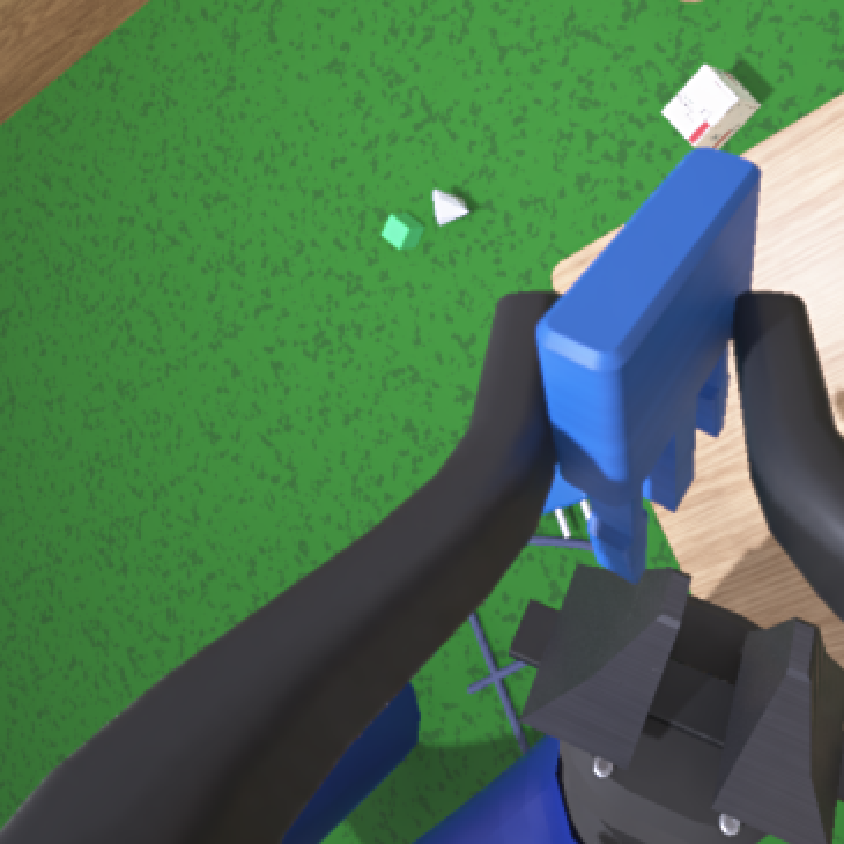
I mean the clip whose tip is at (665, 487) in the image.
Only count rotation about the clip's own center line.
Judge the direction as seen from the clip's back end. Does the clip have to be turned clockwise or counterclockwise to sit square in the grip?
Counterclockwise

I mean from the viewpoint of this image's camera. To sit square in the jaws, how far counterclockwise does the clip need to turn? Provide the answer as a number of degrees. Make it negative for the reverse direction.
30

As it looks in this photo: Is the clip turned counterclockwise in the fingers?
No
